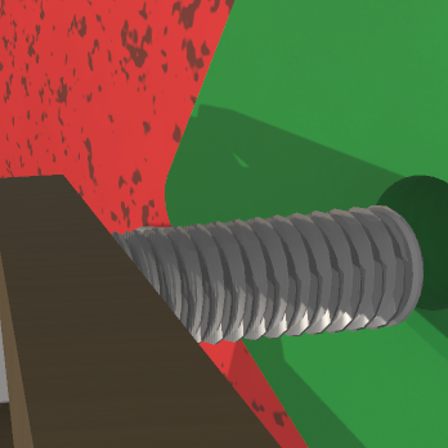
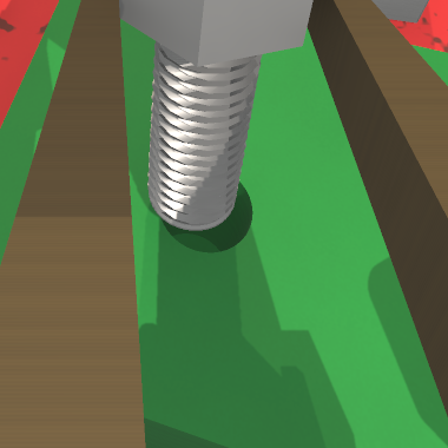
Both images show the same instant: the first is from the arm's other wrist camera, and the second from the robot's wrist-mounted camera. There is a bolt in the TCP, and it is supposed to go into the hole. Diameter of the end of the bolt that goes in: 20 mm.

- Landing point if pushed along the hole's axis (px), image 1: (411, 261)
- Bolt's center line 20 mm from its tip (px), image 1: (259, 278)
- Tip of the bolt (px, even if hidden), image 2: (191, 194)
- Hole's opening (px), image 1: (422, 243)
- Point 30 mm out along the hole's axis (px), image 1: (248, 277)
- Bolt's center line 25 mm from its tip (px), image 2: (199, 120)
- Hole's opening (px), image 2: (205, 206)
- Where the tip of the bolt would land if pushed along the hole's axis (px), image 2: (189, 204)
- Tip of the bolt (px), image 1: (384, 266)
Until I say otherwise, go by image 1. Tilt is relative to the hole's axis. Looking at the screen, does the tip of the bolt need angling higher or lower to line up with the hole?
Higher
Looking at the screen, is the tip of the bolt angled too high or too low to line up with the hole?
Too low
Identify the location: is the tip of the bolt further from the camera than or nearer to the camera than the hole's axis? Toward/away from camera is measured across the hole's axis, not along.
Further
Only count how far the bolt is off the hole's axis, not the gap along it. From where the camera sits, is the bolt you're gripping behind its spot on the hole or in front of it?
Behind
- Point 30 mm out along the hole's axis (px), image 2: (222, 139)
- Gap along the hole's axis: 5 mm
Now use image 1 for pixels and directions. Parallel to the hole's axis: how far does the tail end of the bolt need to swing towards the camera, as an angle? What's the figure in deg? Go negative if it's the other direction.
8
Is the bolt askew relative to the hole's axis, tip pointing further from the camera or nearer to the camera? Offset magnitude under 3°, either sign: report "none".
Nearer
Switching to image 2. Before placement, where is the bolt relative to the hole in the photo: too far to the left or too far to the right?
It's too far to the left.
